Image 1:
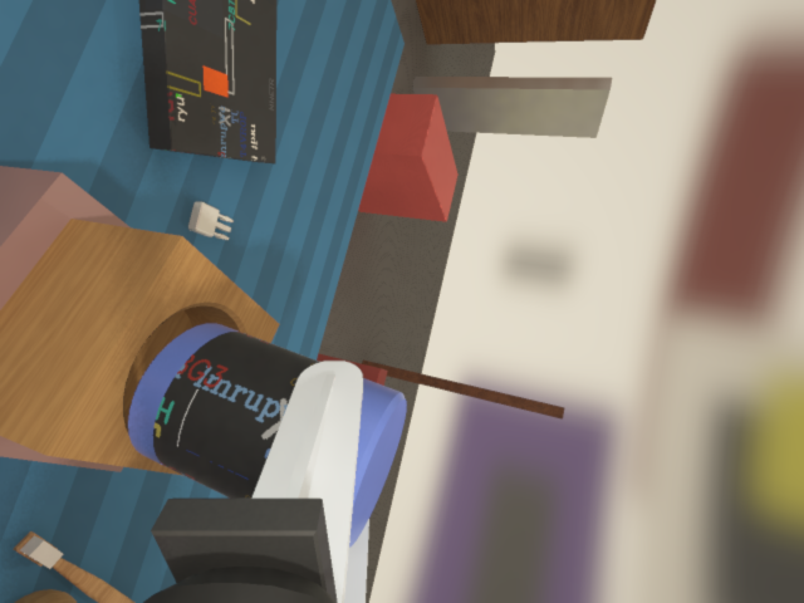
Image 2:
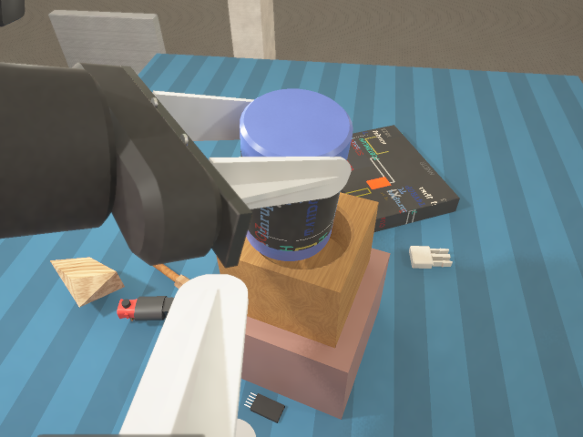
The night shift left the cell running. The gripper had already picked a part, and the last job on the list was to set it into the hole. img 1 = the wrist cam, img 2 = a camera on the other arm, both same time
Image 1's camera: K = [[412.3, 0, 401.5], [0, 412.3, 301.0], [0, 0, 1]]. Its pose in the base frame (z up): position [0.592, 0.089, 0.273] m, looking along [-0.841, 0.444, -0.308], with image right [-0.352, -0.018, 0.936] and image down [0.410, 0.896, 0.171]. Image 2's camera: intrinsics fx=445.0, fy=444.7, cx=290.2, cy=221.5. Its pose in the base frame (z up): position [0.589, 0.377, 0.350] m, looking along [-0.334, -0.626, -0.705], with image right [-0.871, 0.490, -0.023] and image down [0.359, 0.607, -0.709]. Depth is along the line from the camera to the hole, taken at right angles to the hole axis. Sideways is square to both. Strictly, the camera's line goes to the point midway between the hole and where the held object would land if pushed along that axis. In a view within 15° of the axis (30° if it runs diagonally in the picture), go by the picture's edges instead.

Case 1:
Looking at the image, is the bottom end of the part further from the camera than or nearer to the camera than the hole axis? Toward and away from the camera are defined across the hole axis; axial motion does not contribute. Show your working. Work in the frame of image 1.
Image 1: leading end at (187,387), hole at (197,378)
Image 2: leading end at (287,226), hole at (302,229)
Let g be the gap along the axis, d the offset away from image 1's camera, and s the offset downward in image 1
s ≈ 4.5 mm
In image 1 it looks -2.0 mm out along the axis: 0.76 g + 0.65 d - 0.01 s = -2.0
In image 2 it looks -9.8 mm across the axis (right is positive): 0.96 d - 0.29 s = -9.8
Solving: g = 5.0 mm, d = -8.8 mm
Final answer: nearer
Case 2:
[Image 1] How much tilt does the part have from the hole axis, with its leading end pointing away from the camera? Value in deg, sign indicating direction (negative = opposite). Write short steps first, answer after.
If it were straight, the part would be seen about 49° from end-on
It's seen about 55° from end-on
Its back end leans 55 - 49 = 6° further from the camera, so its leading end points nearer to the camera
Final answer: -6
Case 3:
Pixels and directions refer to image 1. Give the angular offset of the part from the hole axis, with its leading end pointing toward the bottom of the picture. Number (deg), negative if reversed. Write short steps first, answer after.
Leading end at (187,387)
50 mm back along its center line: (292,432)
If it were straight, that would be at (291,418)
The difference has a component of 13.1 px toward the bottom of the picture
At about 2.82 px/mm, that's 13.1 / 2.82 = 4.6 mm
Its back end leans asin(4.6 / 50) = 5° that way, so its leading end points toward the top of the picture
Final answer: -5
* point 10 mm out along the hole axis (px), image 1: (215,383)
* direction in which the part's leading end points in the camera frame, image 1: [-0.93, -0.30, 0.23]
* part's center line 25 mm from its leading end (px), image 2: (289,201)
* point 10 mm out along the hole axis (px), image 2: (302,219)
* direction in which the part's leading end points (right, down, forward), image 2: [-0.06, 0.62, 0.79]
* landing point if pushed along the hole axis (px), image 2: (287,231)
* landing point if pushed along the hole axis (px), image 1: (178,384)
